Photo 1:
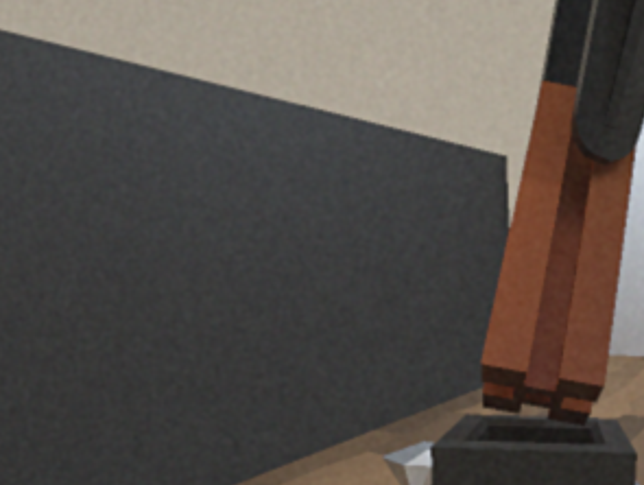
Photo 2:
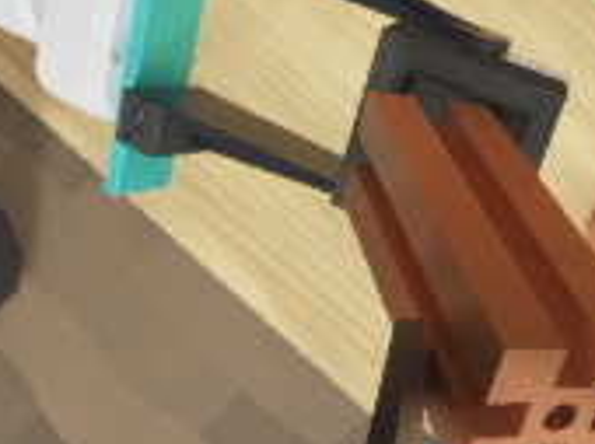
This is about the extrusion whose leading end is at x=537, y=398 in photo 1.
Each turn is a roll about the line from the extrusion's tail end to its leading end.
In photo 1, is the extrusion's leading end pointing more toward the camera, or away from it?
Toward

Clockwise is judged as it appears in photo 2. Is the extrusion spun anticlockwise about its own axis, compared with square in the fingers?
No

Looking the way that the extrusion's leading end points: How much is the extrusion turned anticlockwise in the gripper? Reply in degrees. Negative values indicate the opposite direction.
-18.8

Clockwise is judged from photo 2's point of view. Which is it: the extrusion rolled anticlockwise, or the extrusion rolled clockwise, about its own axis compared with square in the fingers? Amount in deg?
Clockwise, 18.8 deg
